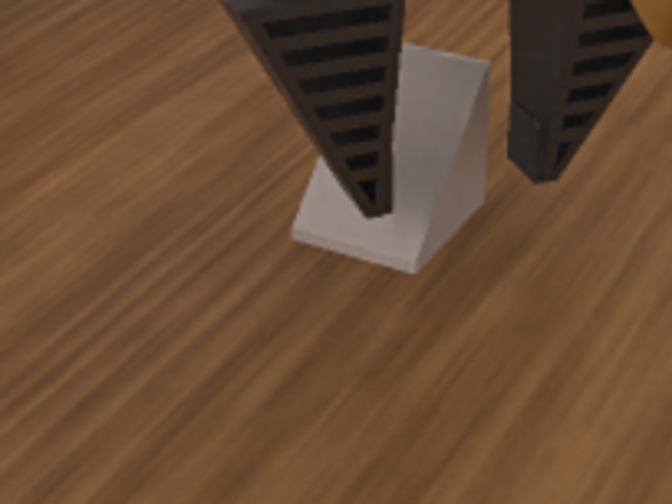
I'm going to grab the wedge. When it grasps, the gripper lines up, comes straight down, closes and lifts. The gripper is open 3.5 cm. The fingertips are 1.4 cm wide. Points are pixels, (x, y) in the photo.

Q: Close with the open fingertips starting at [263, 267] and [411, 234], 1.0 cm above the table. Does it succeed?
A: No
